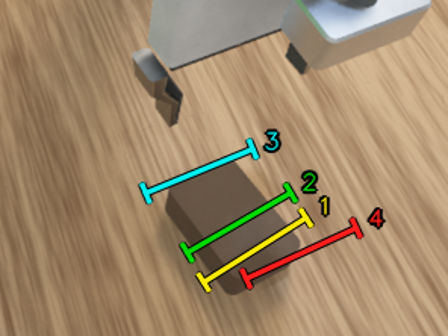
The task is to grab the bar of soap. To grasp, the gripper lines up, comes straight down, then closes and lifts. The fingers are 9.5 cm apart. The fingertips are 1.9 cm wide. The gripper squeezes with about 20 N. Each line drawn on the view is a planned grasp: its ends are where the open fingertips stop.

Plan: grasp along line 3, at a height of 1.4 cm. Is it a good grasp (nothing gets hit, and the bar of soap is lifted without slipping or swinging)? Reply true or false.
false
